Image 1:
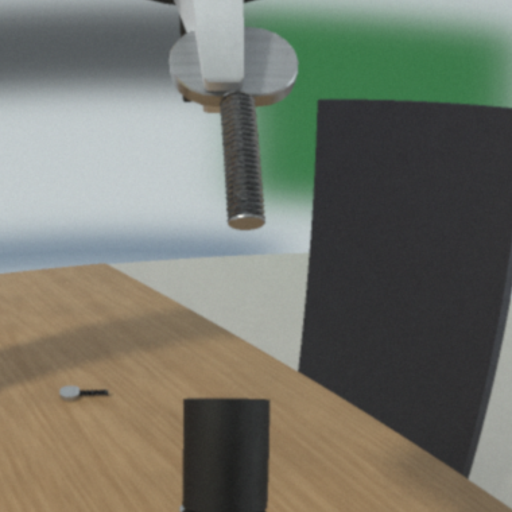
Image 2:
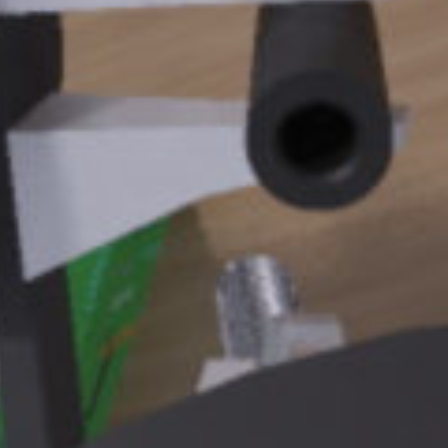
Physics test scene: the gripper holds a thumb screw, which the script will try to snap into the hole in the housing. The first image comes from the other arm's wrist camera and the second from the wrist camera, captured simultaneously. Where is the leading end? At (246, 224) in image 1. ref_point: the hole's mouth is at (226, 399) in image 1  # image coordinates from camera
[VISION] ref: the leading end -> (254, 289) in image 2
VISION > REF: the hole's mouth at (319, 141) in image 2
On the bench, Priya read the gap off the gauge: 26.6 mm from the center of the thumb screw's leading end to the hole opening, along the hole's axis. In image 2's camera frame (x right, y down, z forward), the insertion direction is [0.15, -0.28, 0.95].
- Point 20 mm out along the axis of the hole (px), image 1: (226, 272)
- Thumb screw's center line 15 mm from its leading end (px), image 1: (240, 138)
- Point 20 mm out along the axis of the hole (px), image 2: (321, 224)
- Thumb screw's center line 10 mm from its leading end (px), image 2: (266, 345)
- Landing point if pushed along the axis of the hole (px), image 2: (263, 169)
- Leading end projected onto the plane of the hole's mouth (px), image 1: (248, 400)
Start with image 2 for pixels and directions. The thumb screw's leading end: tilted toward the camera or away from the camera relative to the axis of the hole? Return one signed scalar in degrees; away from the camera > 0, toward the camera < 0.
1
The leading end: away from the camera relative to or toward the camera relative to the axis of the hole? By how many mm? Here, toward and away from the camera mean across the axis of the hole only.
Away, 3 mm
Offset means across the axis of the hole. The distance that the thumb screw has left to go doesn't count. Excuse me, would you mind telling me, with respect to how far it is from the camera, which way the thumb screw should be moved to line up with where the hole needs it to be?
Nearer the camera
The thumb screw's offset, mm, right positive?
-5 mm
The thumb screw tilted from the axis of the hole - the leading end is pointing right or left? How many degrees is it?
Left, 7°
